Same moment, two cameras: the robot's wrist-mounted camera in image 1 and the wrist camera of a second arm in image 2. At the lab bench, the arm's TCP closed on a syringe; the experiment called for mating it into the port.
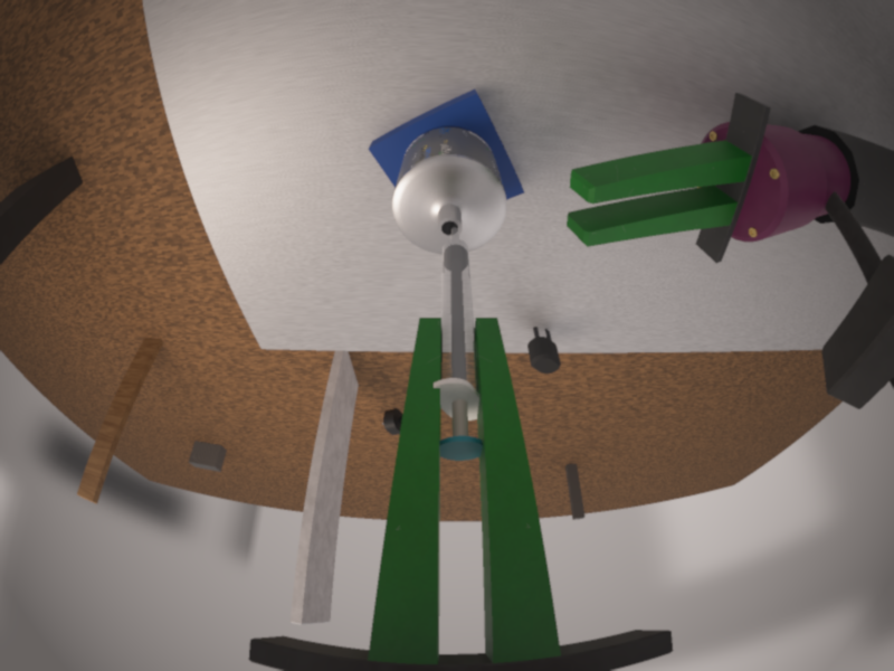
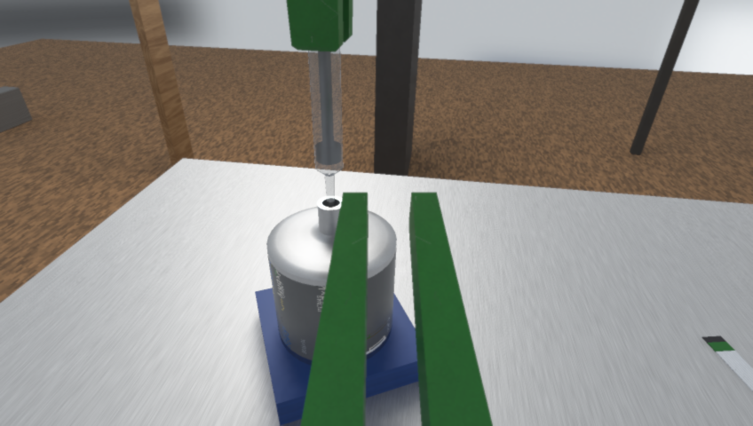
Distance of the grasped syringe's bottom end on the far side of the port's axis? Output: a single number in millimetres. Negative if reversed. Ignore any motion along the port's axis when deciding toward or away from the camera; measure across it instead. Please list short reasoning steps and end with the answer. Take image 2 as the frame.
Image 2: leading end at [330, 200], port at [331, 202]
Image 1: leading end at [455, 230], port at [449, 228]
Let g be the gap along the axis, d the offset away from image 2's camera, and s the offset to the right in image 2
s ≈ -0.1 mm
In image 2 it looks 1.1 mm out along the axis: 0.86 g + 0.51 d = 1.1
In image 1 it looks 2.4 mm across the axis (right is positive): -0.98 d - 0.22 s = 2.4
Solving: g = 2.7 mm, d = -2.4 mm
So: -2.4
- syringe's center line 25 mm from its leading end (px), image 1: [456, 263]
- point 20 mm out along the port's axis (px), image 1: [450, 253]
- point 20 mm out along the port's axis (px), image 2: [329, 159]
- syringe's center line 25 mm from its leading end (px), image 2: [328, 144]
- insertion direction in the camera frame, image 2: [-0.02, 0.85, 0.53]
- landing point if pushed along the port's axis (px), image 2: [330, 205]
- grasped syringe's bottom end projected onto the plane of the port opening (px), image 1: [454, 227]
